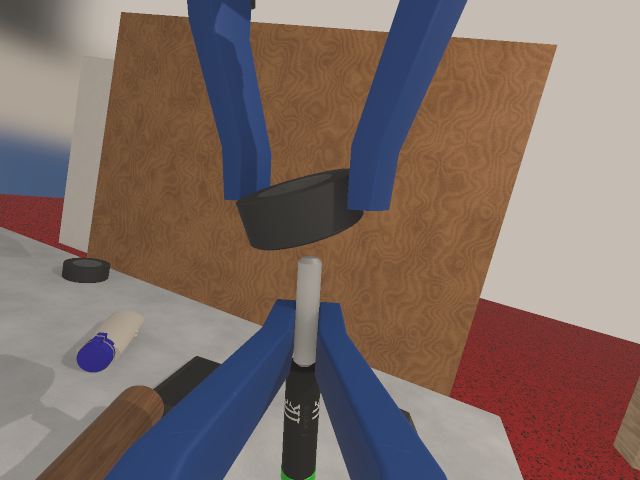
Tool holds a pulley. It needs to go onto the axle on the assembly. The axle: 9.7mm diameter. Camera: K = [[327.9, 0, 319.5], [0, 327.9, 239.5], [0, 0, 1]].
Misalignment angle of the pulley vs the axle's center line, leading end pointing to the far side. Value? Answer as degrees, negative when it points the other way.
9.8
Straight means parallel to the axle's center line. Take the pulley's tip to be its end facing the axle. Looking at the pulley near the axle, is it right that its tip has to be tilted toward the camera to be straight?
Yes
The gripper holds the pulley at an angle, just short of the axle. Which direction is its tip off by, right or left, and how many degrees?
Right, 18.5 degrees
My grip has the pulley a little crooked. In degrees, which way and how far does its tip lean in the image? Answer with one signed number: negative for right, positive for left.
-18.5°
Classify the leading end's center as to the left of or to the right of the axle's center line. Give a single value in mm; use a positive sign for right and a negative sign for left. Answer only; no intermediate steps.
-2
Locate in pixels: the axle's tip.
(310, 257)
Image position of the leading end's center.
(306, 227)
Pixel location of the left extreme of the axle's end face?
(303, 256)
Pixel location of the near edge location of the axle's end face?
(310, 258)
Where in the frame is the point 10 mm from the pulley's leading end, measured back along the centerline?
(300, 203)
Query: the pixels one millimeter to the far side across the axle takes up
0.5
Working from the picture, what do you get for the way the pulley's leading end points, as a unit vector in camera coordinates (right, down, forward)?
[0.26, 0.92, 0.30]
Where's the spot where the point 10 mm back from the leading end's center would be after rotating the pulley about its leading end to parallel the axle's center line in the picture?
(308, 202)
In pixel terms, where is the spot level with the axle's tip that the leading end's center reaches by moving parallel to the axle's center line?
(305, 256)
